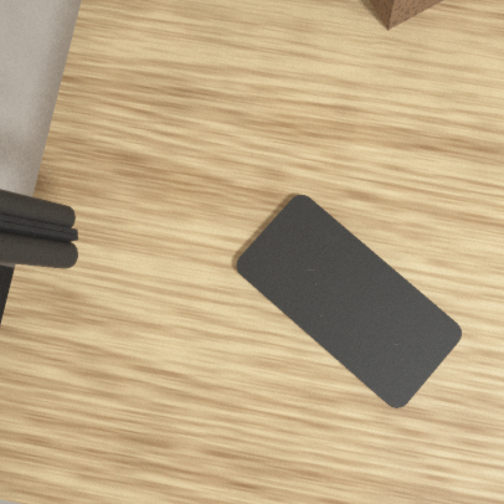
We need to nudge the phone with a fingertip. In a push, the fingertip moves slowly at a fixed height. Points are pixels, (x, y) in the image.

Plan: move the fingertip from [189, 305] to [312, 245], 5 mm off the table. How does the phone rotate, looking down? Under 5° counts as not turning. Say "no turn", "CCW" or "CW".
CW
